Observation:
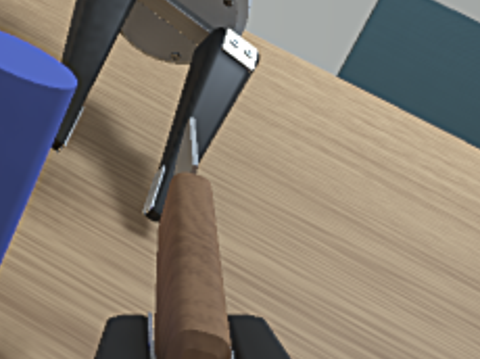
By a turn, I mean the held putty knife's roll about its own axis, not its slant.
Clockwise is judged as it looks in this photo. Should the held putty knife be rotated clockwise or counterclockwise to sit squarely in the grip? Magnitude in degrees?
14° counterclockwise
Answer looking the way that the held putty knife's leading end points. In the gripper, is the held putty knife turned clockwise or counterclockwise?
clockwise
